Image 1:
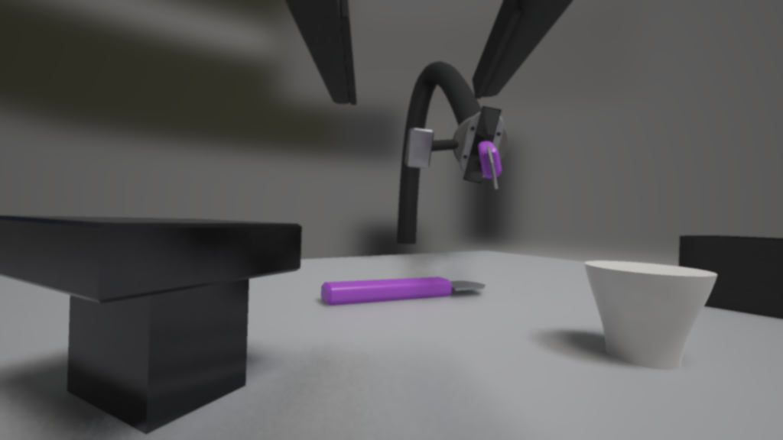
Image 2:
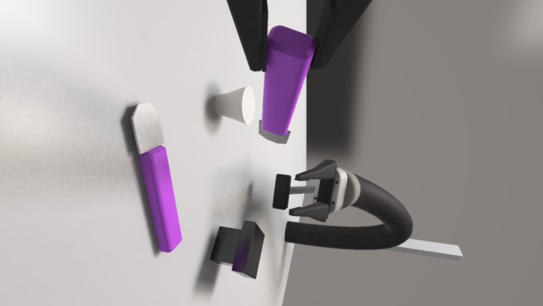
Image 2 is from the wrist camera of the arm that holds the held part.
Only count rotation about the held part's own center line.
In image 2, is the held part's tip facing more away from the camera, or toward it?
away
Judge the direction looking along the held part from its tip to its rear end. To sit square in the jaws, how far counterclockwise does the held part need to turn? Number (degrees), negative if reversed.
-25.8
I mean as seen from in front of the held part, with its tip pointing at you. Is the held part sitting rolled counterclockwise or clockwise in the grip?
counterclockwise
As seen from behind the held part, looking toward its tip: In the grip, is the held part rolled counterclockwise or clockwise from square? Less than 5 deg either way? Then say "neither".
clockwise
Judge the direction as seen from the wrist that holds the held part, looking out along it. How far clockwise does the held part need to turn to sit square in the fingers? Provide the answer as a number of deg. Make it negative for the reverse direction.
-25.8
